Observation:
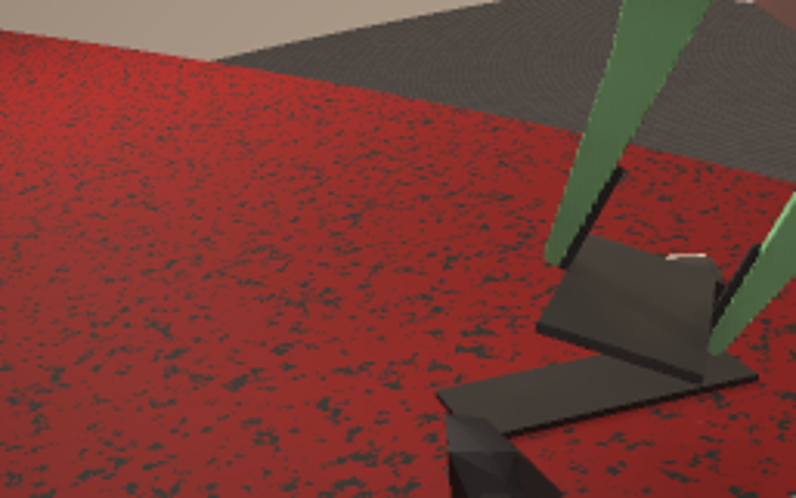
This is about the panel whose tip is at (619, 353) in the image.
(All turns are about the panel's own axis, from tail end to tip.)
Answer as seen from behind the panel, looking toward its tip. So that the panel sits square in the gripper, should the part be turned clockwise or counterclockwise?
Counterclockwise

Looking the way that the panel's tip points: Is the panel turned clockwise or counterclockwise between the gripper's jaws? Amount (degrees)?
Clockwise, 12°
